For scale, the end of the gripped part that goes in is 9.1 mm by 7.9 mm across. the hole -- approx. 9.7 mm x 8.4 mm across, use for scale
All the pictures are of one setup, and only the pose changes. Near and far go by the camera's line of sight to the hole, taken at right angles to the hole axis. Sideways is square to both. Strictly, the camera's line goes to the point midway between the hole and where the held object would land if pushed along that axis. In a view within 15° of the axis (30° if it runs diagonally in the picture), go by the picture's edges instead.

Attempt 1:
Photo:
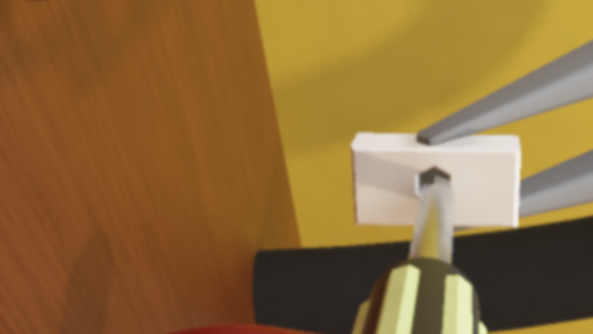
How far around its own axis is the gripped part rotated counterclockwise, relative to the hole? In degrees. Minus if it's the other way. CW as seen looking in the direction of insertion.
11.1
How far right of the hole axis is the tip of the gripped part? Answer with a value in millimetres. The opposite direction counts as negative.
1.6
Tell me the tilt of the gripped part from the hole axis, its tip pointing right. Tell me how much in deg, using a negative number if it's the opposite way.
-0.5
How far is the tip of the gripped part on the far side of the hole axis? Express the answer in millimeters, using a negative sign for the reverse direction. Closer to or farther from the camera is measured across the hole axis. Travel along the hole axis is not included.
1.1
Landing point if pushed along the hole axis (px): (438, 189)
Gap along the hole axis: 1.5 mm

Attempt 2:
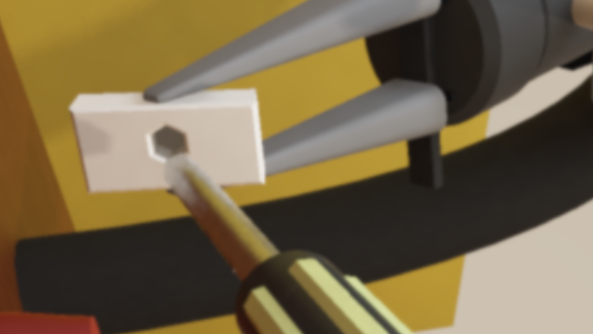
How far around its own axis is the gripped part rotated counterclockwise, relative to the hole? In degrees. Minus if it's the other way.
-11.7
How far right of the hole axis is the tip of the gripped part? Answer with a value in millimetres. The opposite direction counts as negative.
4.3
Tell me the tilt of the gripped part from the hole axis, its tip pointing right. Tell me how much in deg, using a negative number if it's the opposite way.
-15.5
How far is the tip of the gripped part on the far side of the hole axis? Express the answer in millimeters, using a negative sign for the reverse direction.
1.8
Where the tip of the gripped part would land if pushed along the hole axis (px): (183, 156)
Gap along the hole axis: 12.2 mm

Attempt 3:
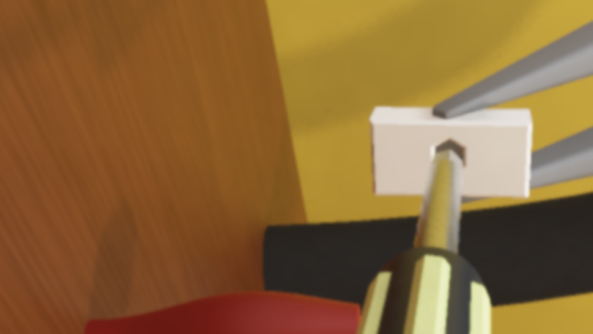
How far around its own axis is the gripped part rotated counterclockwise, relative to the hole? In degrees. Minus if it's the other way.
-14.0
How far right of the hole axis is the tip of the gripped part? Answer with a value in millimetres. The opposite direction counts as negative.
-0.4
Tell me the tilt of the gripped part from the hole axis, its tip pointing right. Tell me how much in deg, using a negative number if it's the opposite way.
0.0
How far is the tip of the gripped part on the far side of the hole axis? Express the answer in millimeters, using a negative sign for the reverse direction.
-2.2
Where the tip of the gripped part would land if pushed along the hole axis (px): (448, 148)
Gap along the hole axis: 16.4 mm
